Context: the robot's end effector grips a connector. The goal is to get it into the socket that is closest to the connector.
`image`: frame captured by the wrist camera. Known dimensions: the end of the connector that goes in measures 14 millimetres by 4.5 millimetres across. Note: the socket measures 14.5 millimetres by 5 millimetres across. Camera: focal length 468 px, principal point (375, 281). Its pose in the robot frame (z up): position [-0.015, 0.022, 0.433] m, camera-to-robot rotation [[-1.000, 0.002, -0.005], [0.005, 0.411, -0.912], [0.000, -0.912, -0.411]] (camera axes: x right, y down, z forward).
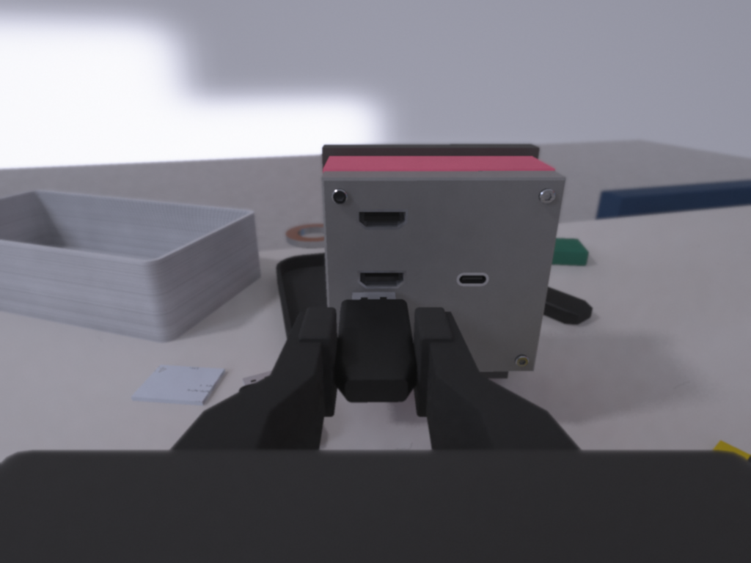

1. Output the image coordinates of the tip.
(373, 297)

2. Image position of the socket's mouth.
(381, 279)

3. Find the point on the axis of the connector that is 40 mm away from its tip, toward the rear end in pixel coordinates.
(375, 373)

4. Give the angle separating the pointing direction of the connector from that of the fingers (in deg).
3.9 degrees

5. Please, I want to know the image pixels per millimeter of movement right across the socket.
3.0

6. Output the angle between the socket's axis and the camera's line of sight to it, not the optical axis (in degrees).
24.1 degrees

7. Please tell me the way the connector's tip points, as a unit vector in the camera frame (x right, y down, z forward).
[-0.02, -0.45, 0.89]

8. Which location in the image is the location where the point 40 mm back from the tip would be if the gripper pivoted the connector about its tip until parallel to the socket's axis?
(373, 367)

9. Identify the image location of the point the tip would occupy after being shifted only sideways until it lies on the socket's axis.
(381, 281)

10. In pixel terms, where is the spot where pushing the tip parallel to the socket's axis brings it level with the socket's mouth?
(373, 295)

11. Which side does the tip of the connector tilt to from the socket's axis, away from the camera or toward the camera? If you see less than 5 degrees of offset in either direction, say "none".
none

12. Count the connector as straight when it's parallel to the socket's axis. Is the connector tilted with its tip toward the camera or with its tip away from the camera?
It's tilted 2.7° with its tip toward the camera.

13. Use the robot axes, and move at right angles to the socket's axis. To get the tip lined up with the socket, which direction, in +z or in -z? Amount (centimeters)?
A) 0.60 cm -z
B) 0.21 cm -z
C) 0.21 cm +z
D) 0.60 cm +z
D

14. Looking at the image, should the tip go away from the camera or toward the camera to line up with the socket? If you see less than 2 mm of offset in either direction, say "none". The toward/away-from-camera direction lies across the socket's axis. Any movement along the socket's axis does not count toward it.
toward

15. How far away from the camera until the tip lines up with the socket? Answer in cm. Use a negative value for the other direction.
-0.59

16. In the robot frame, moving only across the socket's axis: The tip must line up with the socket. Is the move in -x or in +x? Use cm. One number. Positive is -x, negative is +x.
0.27

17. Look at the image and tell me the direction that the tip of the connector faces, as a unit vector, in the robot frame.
[0.01, -1.00, 0.05]

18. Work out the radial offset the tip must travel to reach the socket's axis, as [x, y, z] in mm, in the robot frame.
[-2.7, 0.0, 6.0]

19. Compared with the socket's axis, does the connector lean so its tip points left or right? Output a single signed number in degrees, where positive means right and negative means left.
-0.7
